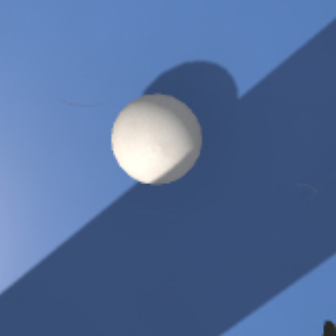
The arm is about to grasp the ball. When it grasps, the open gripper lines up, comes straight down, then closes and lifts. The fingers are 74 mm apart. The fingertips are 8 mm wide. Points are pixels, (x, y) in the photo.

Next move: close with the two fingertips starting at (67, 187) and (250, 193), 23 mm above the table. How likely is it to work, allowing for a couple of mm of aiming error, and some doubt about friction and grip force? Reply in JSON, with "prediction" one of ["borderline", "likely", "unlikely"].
{"prediction": "unlikely"}
